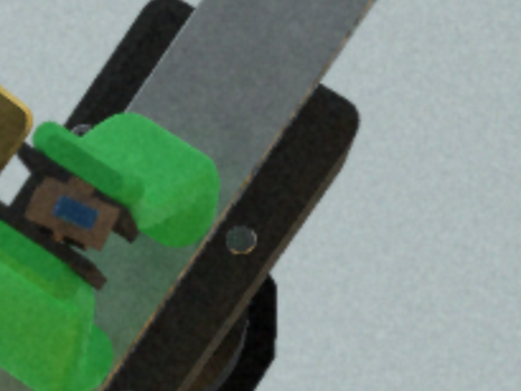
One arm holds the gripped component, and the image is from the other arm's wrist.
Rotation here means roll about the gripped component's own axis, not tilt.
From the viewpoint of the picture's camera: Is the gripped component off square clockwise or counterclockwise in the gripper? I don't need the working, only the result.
Counterclockwise
